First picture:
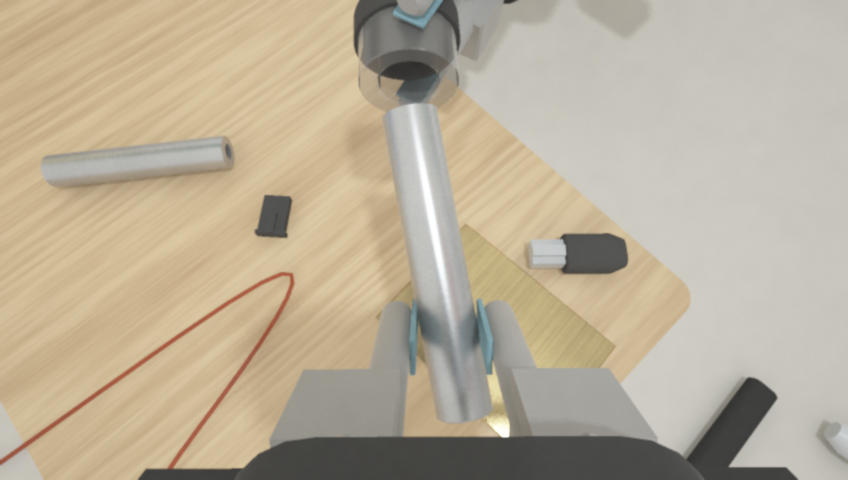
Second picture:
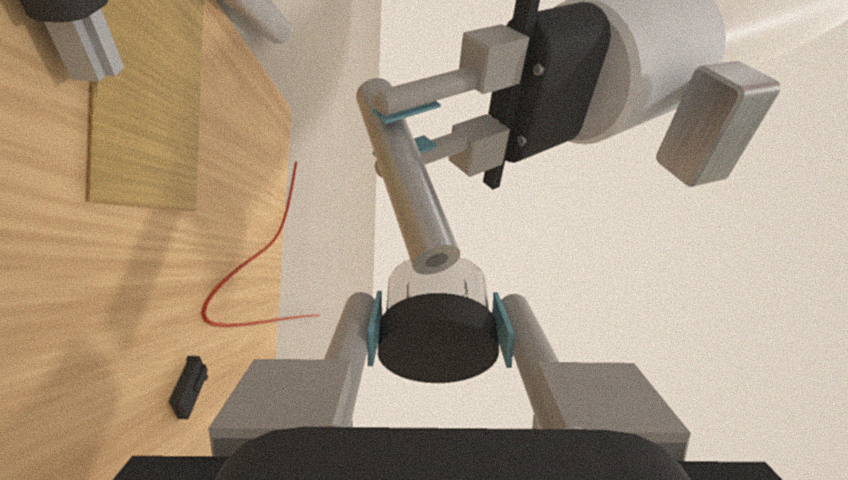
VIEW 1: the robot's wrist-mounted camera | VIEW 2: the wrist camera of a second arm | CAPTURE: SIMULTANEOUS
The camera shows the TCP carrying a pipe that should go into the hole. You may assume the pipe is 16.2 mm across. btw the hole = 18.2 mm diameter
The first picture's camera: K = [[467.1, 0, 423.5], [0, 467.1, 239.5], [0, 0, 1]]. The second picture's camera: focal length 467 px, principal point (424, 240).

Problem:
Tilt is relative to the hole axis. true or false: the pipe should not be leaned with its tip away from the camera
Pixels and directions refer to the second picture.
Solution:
true
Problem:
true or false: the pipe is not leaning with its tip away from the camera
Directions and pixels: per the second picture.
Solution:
false
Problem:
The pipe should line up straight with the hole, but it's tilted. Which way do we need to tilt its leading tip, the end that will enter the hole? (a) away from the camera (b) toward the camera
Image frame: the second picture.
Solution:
b
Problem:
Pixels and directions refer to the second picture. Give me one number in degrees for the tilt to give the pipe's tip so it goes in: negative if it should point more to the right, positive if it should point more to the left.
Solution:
+17°
